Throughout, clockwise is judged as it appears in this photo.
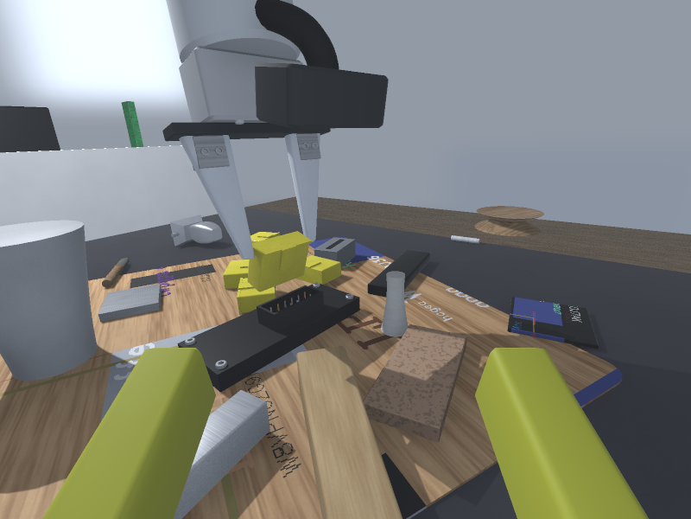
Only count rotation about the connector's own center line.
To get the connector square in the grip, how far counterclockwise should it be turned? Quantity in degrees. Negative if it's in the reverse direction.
-4.4
